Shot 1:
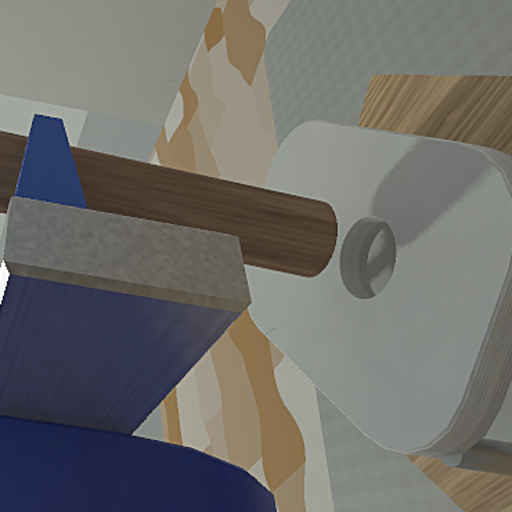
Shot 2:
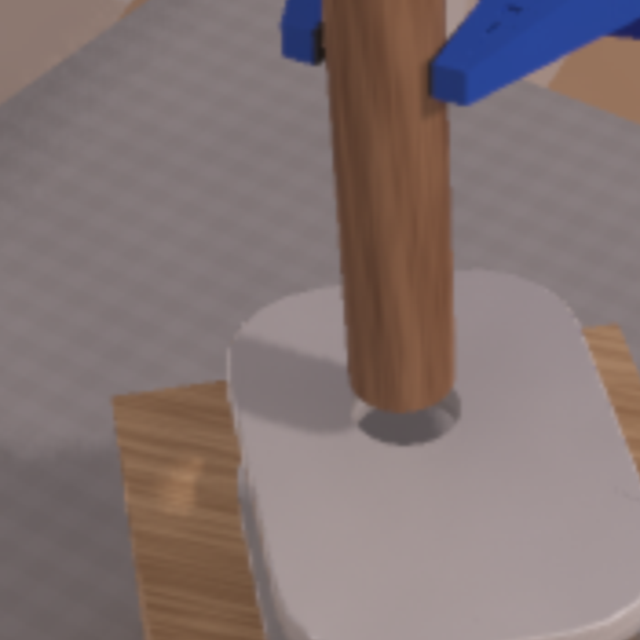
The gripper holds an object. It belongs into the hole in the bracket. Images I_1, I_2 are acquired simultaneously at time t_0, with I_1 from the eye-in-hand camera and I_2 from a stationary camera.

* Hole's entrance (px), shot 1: [366, 257]
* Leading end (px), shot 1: [313, 239]
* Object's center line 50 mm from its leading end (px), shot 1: [57, 184]
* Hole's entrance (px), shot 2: [406, 407]
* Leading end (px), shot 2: [402, 374]
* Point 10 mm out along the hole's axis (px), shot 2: [404, 354]
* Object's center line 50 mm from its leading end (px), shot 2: [387, 79]
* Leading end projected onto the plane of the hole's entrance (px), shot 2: [403, 422]
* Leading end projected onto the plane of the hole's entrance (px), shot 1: [357, 247]
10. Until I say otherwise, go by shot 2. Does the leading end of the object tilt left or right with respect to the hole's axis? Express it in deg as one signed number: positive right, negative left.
1
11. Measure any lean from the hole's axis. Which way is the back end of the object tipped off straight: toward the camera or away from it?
The back end is tipped toward the camera.
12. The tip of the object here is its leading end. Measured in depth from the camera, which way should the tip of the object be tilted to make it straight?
Toward the camera
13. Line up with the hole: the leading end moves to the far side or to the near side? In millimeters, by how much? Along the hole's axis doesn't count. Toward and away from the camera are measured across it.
Far side, 3.2 mm
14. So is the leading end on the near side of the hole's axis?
Yes
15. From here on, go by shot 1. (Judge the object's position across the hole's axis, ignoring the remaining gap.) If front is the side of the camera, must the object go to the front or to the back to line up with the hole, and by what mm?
To the front, 2.8 mm.
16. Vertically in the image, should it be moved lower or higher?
Lower
